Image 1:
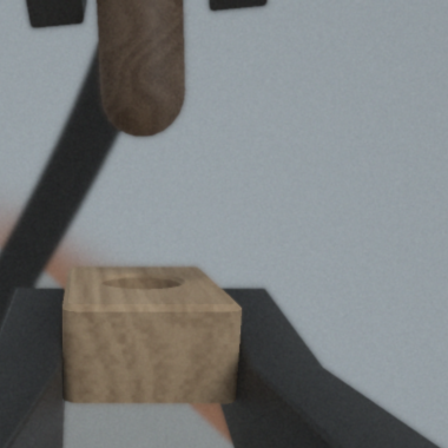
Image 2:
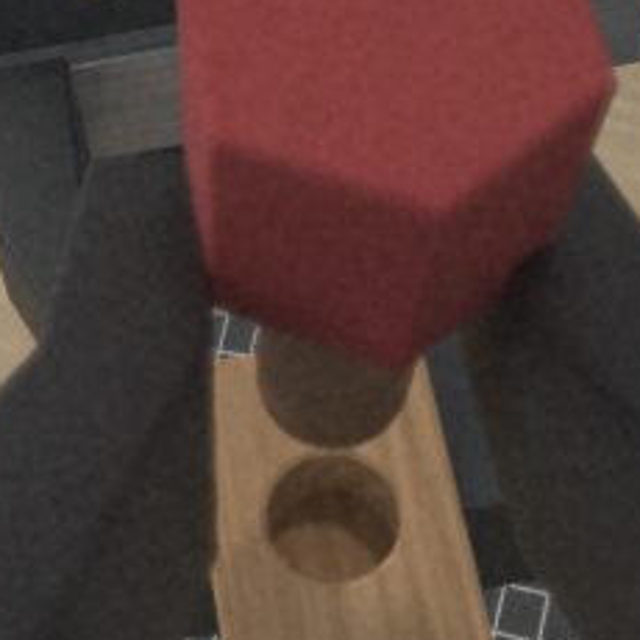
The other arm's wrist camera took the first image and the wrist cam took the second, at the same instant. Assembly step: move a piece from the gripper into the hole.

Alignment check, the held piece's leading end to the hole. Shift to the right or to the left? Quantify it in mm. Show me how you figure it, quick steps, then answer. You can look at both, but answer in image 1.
Tip at [144, 136], hole at [141, 280]
Gap along the axis ≈ 25.3 mm
Pushed straight in, it lands at [141, 284]
Its miss has a component of 0.1 px to the left
Scale that way ≈ 5.52 px/mm
Offset = 0.1 / 5.52 = 0.0 mm
Final answer: 0.0 mm
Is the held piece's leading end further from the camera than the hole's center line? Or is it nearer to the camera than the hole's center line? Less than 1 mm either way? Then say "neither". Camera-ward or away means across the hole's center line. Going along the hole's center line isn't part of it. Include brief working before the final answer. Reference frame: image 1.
Image 1: tip at [144, 136], hole at [141, 280]
Image 2: tip at [328, 400], hole at [332, 516]
Let g be the gap along the axis, d the offset away from image 1's camera, and s the offset to the right in image 1
s ≈ 0.0 mm
In image 1 it looks 24.3 mm out along the axis: 0.98 g + 0.18 d = 24.3
In image 2 it looks 11.0 mm out along the axis: 0.32 g - 0.94 d - 0.09 s = 11.0
Solving: g = 25.4 mm, d = -3.1 mm
Final answer: Nearer
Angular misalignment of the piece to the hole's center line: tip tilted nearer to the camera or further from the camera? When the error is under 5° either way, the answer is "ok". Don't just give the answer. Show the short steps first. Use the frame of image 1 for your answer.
Tip at [144, 136]
20 mm back along its center line: [139, 8]
If it were straight, that would be at [147, 7]
The difference has a component of 0.6 px further from the camera
At about 1.35 px/mm, that's 0.6 / 1.35 = 0.4 mm
Its tail end leans asin(0.4 / 20) = 1° that way, so its tip points nearer to the camera
Final answer: ok
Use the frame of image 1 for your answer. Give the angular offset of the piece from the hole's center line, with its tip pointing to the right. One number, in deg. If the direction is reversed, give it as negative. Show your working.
Tip at [144, 136]
20 mm back along its center line: [139, 8]
If it were straight, that would be at [147, 7]
The difference has a component of 7.8 px to the left
At about 6.2 px/mm, that's 7.8 / 6.2 = 1.3 mm
Its tail end leans asin(1.3 / 20) = 4° that way, so its tip points to the right
Final answer: 4
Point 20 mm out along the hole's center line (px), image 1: [144, 168]
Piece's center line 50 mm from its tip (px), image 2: [372, 126]
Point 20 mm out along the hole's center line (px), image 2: [331, 450]
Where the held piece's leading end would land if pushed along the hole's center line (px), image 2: [329, 489]
